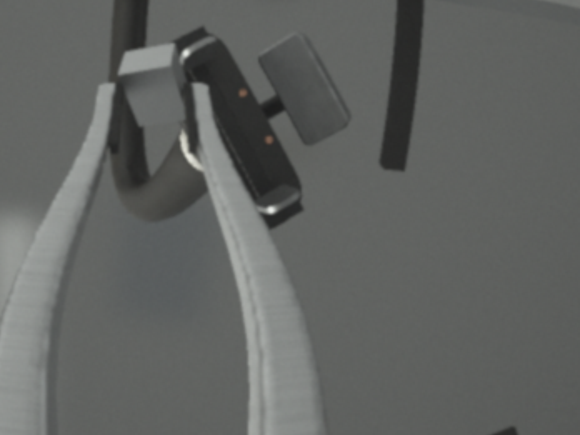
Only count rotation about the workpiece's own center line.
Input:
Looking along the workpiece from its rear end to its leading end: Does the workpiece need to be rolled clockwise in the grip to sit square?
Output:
Yes
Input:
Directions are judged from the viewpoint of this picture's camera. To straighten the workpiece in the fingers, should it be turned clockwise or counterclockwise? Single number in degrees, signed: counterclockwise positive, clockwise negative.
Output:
-17.0
